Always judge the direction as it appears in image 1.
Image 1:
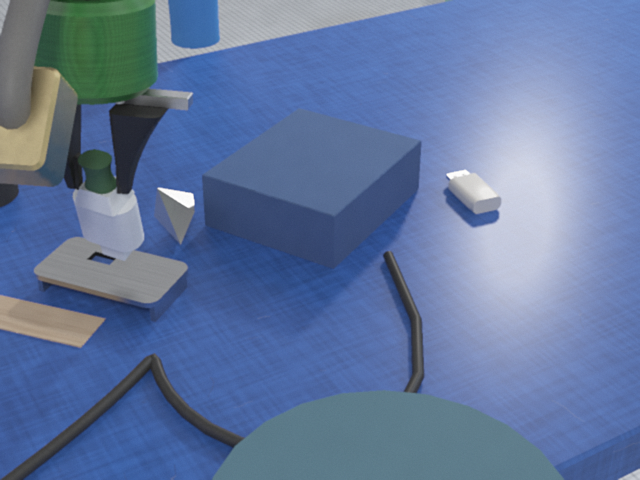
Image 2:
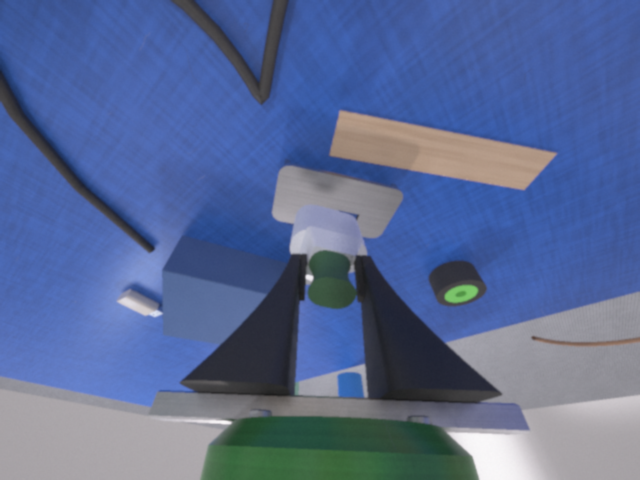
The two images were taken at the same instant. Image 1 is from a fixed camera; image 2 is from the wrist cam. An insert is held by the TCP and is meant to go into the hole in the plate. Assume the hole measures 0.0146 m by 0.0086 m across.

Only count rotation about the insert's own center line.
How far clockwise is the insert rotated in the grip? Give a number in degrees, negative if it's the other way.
15
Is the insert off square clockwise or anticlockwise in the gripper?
clockwise
